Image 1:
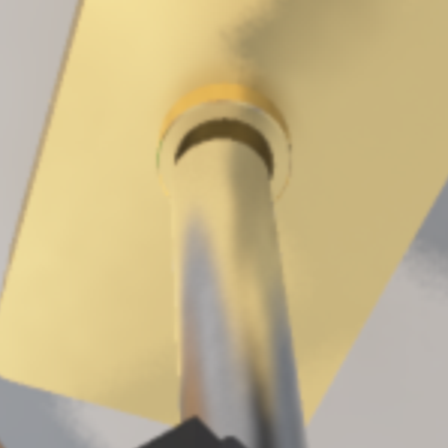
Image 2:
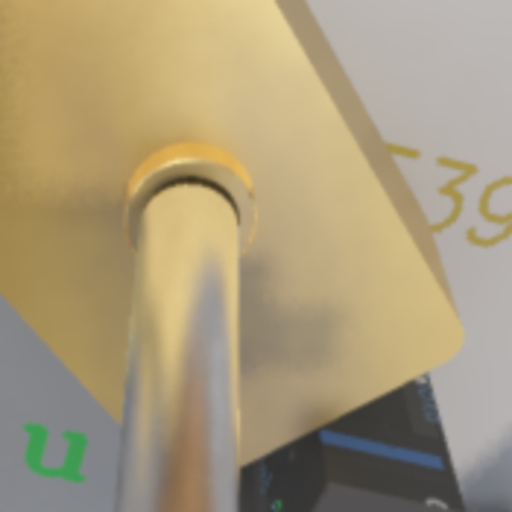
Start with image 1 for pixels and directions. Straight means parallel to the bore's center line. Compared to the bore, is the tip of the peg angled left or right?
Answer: Left.

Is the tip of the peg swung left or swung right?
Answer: It's swung left.

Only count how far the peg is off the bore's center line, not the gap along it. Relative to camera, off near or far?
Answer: Far

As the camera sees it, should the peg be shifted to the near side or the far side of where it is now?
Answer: the near side

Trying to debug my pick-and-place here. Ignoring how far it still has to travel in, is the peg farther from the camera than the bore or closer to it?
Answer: Farther
